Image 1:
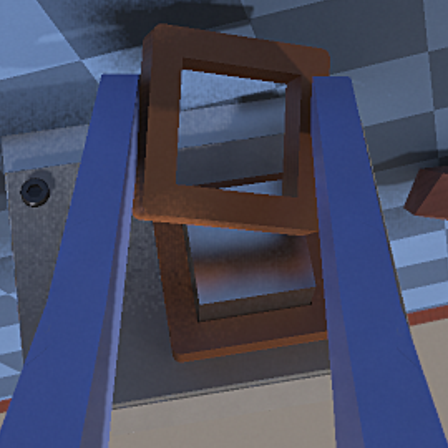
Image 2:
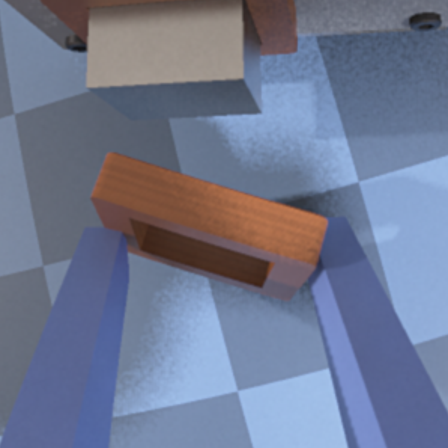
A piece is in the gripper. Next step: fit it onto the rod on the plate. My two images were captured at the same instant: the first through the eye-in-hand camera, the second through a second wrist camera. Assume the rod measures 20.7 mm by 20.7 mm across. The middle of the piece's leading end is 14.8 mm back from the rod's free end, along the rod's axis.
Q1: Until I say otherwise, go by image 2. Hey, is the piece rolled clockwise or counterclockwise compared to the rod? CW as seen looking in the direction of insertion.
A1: clockwise
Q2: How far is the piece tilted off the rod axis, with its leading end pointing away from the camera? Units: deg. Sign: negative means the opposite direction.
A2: +11
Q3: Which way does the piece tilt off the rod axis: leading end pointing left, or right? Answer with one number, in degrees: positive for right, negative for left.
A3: +18
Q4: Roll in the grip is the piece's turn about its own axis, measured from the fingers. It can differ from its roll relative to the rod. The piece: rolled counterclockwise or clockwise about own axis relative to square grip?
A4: clockwise
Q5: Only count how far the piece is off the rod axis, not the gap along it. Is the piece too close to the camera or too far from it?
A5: Too far
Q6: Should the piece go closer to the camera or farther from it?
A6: Closer
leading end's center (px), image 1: [226, 136]
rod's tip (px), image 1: [248, 239]
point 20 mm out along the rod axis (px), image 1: [253, 200]
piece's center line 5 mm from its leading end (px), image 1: [236, 130]
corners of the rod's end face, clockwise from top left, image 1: [181, 194], [293, 177], [316, 286], [199, 304]
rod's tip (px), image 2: [180, 101]
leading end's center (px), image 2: [214, 214]
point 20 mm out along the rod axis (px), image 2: [181, 245]
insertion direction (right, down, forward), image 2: [-0.03, -0.97, 0.23]
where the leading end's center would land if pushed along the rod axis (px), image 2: [212, 121]
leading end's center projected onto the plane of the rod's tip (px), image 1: [223, 168]
